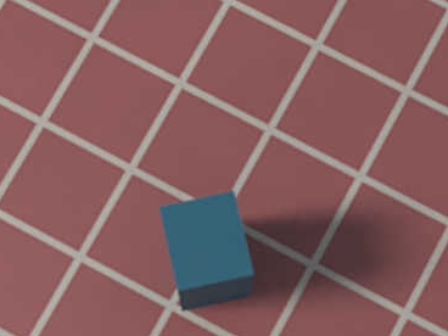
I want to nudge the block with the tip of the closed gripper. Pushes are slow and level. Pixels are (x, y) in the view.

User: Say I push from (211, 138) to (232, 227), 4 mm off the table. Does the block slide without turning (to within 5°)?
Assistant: No.

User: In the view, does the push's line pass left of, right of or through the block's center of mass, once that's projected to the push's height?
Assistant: Right of it

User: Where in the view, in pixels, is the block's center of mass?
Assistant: (206, 254)

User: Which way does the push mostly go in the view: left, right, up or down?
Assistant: down
